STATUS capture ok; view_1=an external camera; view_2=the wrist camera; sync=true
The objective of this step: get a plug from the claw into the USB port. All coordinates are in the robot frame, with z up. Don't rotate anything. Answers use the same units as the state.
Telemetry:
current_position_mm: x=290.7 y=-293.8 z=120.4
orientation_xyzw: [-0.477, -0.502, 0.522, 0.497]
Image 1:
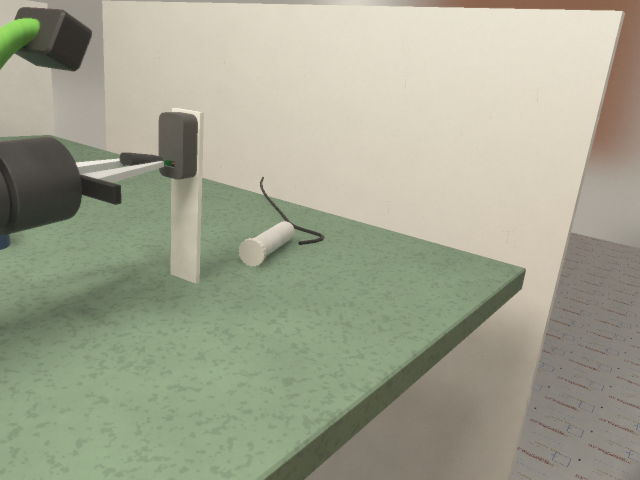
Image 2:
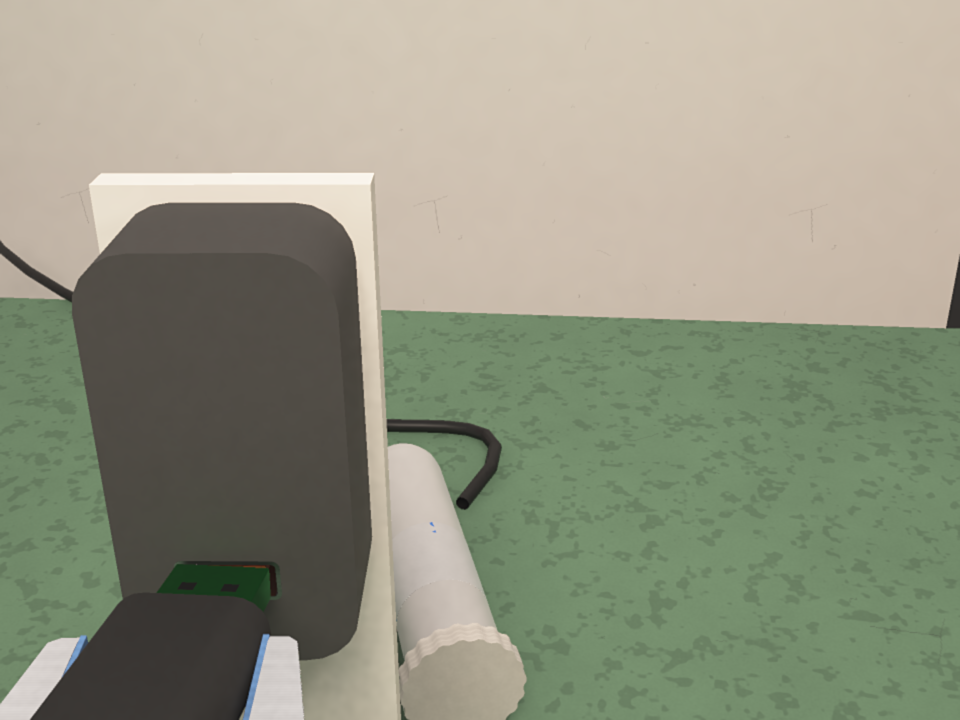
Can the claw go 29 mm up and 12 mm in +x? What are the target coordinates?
x=302.7 y=-293.8 z=149.4
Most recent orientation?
[-0.477, -0.502, 0.522, 0.497]
